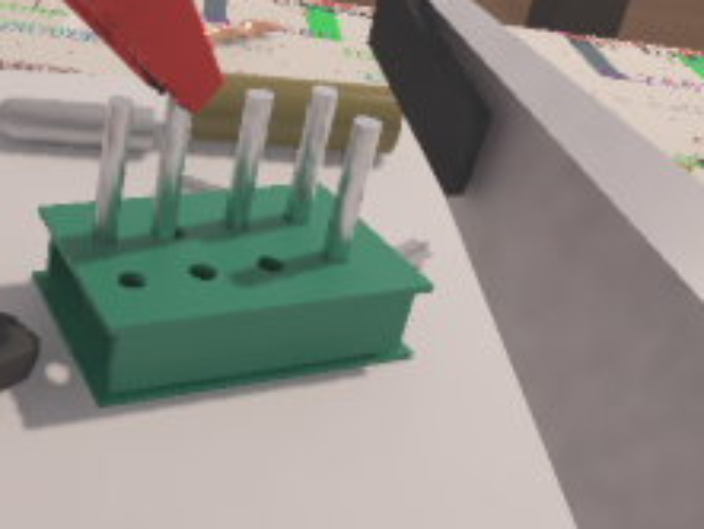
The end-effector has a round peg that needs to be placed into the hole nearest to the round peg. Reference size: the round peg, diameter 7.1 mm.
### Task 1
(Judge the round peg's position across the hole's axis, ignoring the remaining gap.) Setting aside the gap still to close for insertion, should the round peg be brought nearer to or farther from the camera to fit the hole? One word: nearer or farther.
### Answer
farther
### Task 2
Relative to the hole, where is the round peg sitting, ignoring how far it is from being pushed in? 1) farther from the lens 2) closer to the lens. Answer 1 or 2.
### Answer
2
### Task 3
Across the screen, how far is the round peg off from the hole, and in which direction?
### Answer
2.2 mm to the left
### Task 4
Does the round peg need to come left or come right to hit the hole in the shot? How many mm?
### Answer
Right, 2.2 mm
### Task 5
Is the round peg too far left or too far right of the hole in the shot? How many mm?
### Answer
Left, 2.2 mm
